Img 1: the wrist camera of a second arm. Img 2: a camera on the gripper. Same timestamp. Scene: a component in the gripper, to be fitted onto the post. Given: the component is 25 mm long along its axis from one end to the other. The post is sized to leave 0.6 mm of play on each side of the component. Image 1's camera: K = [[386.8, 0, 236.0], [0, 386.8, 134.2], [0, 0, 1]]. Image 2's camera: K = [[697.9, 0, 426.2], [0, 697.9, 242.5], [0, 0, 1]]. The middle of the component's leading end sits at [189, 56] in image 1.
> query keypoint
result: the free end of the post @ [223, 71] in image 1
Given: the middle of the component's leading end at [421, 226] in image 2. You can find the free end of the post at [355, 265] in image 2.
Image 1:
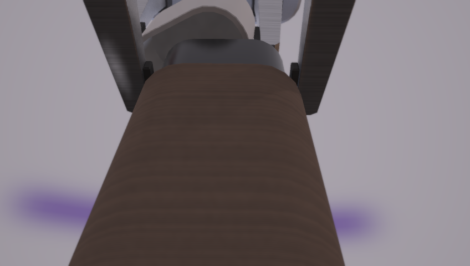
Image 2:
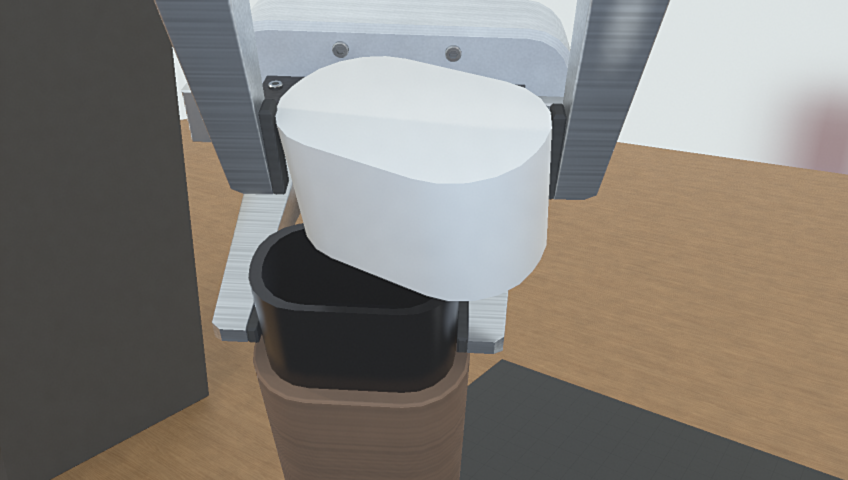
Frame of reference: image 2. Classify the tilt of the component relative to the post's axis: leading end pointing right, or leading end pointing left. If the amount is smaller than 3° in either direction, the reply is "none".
right
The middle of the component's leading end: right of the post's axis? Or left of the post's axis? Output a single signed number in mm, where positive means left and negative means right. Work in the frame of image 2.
-13.1
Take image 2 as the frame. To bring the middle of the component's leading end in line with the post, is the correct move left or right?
left
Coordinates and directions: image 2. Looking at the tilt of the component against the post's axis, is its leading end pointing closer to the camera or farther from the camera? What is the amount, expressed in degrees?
closer, 1°
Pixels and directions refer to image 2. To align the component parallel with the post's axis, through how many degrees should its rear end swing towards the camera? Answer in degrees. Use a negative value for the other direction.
1
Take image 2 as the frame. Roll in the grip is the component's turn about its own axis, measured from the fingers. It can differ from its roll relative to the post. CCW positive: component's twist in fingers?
-30°
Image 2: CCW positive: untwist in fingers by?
+30°
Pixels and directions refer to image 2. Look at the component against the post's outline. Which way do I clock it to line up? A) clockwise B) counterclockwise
B
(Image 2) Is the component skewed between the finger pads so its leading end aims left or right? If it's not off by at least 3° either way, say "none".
right
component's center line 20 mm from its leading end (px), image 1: [199, 36]
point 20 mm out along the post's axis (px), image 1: [225, 48]
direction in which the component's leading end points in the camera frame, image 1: [-0.10, 0.59, -0.80]
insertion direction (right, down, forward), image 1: [-0.01, 0.58, -0.81]
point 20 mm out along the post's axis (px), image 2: [348, 186]
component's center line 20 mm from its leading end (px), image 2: [411, 137]
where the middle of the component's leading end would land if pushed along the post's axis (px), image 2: [421, 265]
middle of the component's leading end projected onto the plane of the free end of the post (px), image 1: [186, 69]
